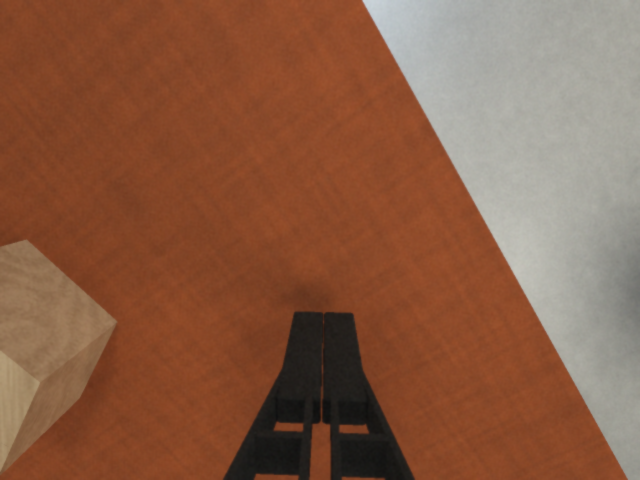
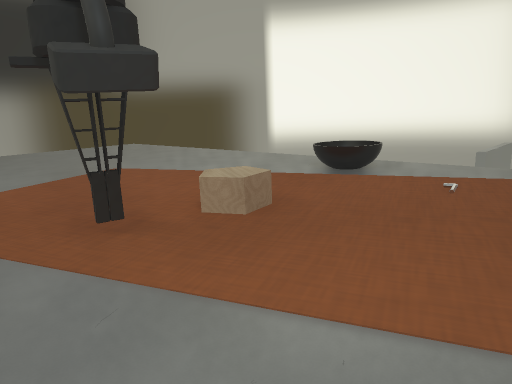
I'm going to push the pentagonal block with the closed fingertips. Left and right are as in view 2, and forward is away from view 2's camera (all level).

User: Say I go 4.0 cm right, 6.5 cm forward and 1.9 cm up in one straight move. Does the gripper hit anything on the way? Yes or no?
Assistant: No
